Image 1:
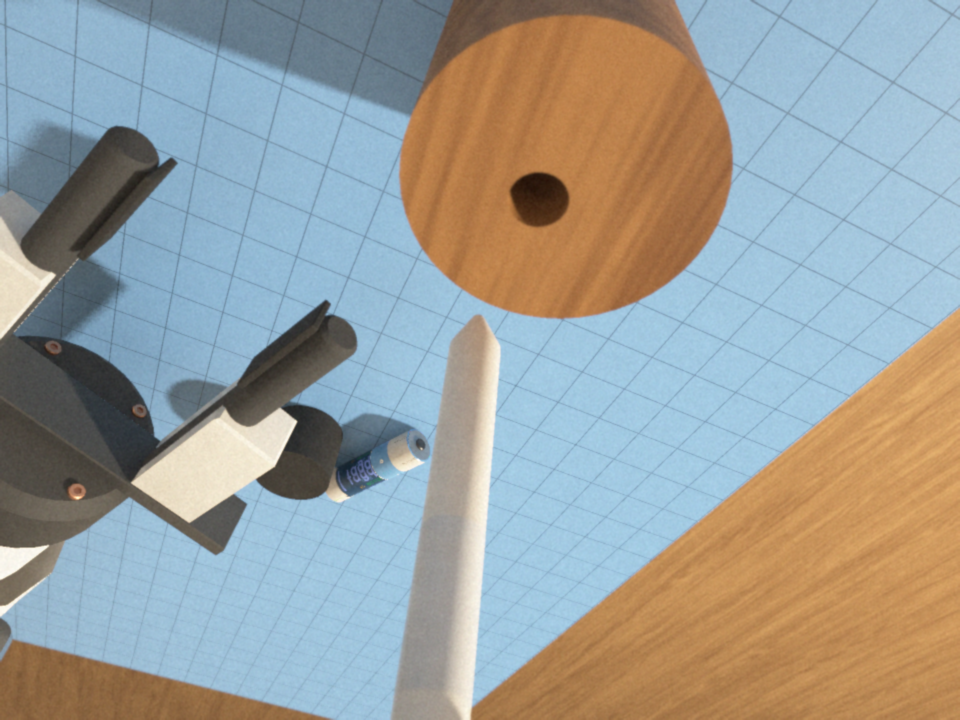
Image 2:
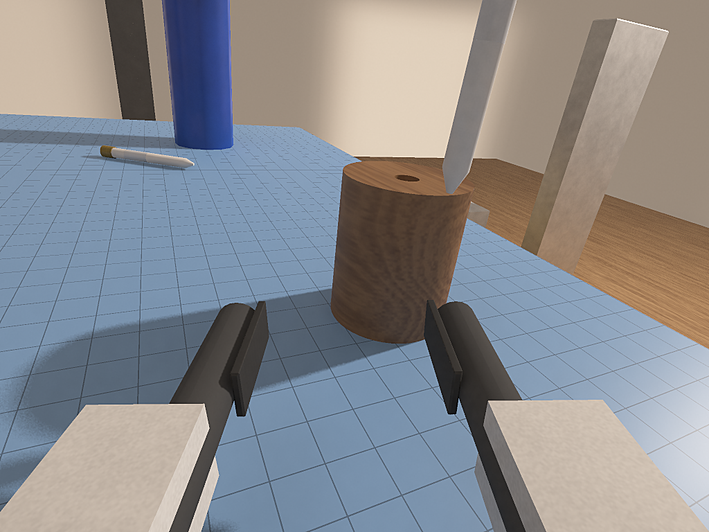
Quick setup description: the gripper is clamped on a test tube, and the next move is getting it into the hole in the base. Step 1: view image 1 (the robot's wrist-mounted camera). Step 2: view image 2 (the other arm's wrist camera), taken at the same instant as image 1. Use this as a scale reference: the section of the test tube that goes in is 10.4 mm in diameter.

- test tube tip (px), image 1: [478, 318]
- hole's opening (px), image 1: [538, 200]
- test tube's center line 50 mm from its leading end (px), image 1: [453, 522]
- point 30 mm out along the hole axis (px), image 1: [535, 296]
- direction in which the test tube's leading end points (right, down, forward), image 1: [0.08, -0.70, 0.71]
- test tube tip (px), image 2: [449, 192]
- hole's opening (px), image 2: [406, 178]
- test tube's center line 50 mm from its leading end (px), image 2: [486, 48]
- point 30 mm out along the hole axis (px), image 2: [418, 107]
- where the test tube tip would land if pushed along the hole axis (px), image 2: [448, 198]
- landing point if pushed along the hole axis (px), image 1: [479, 312]

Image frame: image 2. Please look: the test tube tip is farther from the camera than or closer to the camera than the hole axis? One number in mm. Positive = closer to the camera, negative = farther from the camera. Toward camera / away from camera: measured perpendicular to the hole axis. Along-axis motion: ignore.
23.1

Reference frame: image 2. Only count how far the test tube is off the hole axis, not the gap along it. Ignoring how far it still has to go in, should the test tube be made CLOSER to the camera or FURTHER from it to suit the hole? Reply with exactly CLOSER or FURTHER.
FURTHER

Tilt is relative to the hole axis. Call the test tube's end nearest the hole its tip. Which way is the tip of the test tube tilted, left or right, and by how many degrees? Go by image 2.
Left, 2 degrees

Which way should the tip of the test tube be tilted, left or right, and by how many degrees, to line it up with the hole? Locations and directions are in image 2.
Right, 2 degrees

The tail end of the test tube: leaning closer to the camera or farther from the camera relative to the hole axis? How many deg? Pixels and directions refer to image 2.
closer, 1 deg

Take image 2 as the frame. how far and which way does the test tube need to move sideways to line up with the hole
18.6 mm left

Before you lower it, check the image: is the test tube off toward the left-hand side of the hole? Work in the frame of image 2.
No
